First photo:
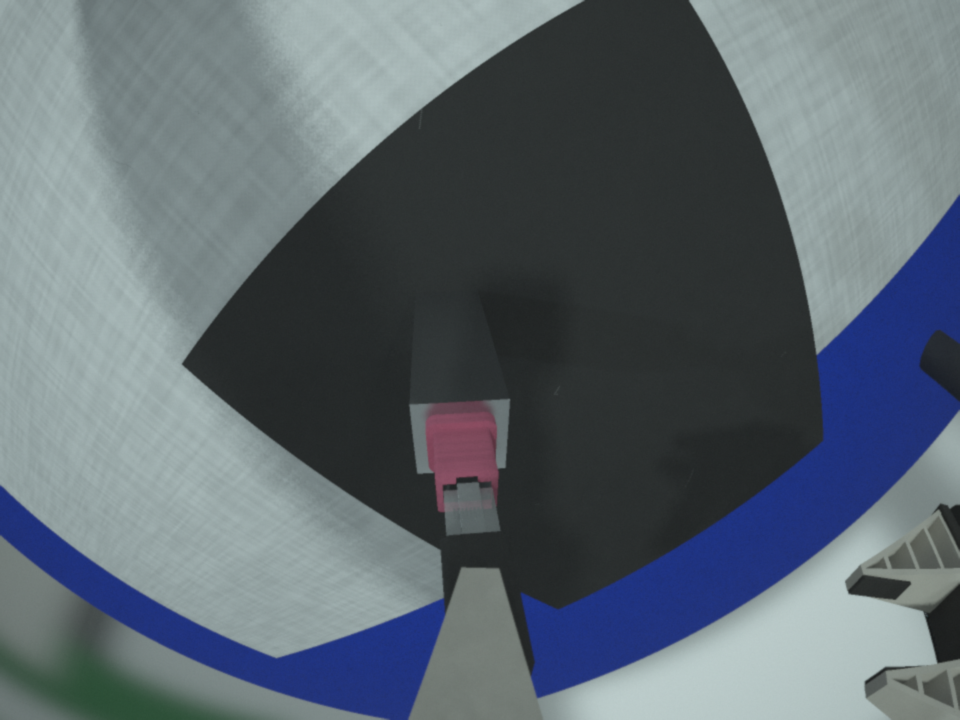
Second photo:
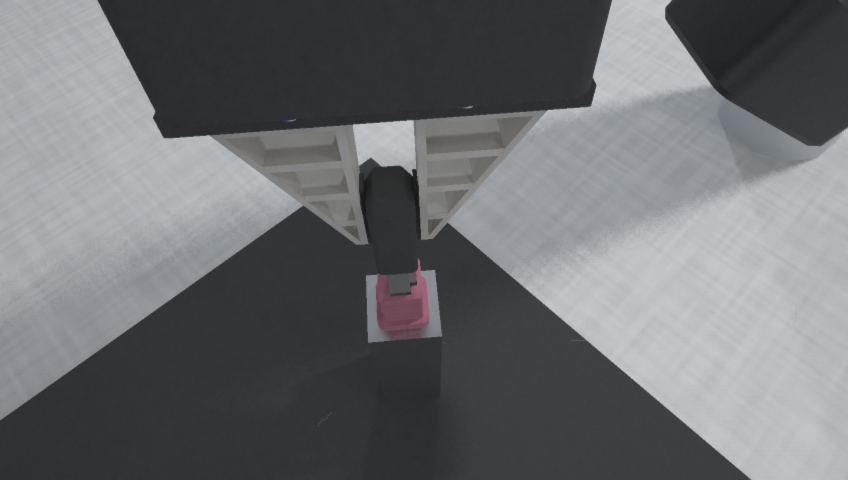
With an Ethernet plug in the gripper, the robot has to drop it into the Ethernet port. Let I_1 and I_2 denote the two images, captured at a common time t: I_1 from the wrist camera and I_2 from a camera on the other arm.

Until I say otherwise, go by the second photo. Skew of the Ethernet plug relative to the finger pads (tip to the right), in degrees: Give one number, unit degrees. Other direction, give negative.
0

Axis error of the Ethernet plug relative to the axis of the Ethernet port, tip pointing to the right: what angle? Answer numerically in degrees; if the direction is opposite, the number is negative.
0

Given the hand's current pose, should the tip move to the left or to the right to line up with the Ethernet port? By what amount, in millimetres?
0.0 mm

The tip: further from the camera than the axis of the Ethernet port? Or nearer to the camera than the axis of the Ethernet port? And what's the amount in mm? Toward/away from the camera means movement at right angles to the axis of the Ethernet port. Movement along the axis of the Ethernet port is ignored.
0.0 mm

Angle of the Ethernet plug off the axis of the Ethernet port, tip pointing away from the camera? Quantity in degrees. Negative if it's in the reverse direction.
0
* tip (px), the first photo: [467, 497]
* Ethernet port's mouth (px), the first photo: [467, 492]
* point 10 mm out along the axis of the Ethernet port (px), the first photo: [471, 524]
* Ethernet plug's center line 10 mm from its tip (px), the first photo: [472, 530]
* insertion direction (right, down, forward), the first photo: [-0.11, -0.51, 0.85]
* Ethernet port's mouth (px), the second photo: [399, 279]
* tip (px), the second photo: [399, 277]
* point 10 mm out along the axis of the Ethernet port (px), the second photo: [397, 264]
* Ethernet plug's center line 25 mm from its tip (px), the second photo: [394, 236]
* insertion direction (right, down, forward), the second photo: [0.02, 0.51, 0.86]
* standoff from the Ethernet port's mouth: 1.8 mm
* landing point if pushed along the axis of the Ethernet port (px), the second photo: [399, 279]
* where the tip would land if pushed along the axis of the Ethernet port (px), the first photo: [467, 492]

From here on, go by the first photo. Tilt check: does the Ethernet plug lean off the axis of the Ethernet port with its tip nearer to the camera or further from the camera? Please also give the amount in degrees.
0°
